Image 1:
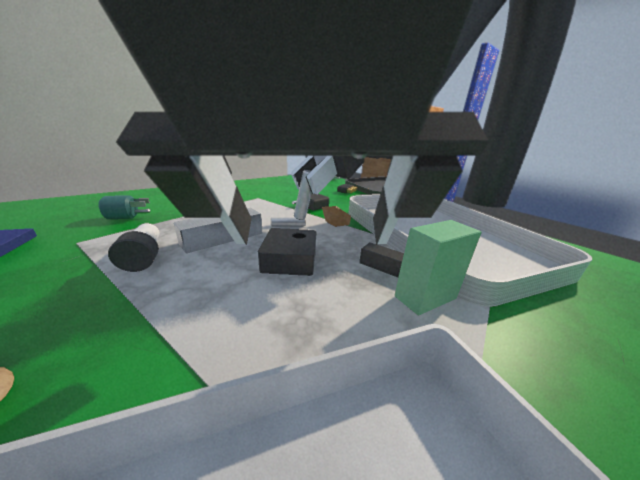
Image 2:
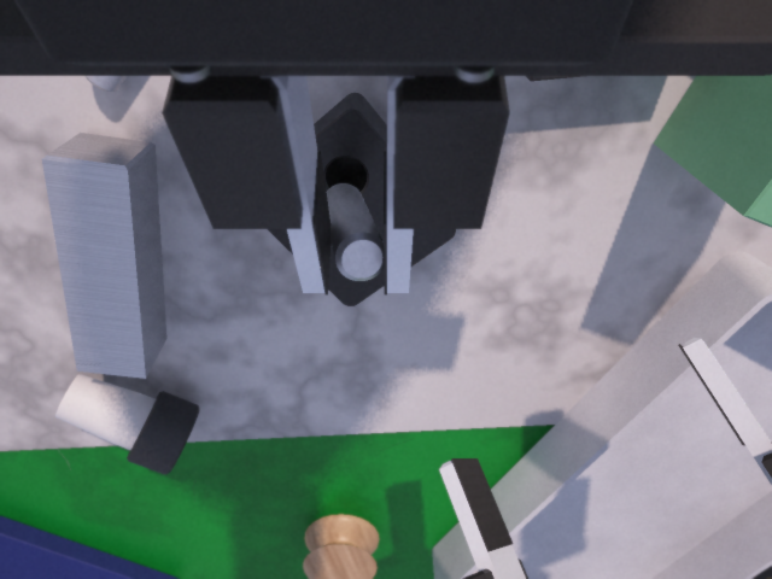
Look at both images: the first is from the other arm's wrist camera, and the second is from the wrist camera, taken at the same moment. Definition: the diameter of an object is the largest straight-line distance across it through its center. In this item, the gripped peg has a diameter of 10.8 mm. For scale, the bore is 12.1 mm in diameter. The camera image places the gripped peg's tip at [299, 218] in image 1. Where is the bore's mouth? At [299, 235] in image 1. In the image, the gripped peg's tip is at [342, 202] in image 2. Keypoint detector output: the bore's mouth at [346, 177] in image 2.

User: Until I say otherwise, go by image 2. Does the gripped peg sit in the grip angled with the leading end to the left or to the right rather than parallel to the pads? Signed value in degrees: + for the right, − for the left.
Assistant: -9
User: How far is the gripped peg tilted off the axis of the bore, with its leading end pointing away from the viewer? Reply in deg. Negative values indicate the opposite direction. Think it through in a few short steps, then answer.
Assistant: Leading end at [342, 202]
30 mm back along its center line: [355, 240]
If it were straight, that would be at [334, 255]
The difference has a component of 17.3 px toward the viewer
At about 3.99 px/mm, that's 17.3 / 3.99 = 4.3 mm
Its rear end leans asin(4.3 / 30) = 8° that way, so its leading end points away from the viewer
So: 8
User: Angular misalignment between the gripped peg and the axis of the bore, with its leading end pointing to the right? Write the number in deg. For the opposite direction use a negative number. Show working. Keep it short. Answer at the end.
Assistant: Leading end at [342, 202]
30 mm back along its center line: [355, 240]
If it were straight, that would be at [334, 255]
The difference has a component of 18.6 px to the right
At about 4.52 px/mm, that's 18.6 / 4.52 = 4.1 mm
Its rear end leans asin(4.1 / 30) = 8° that way, so its leading end points to the left
So: -8
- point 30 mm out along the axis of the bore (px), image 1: [299, 203]
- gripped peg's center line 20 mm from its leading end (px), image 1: [304, 196]
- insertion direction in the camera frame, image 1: [-0.05, 0.89, 0.45]
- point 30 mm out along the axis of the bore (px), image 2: [339, 222]
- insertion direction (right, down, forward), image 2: [0.00, -0.52, 0.85]
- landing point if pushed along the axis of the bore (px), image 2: [346, 178]
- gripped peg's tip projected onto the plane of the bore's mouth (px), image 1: [299, 235]
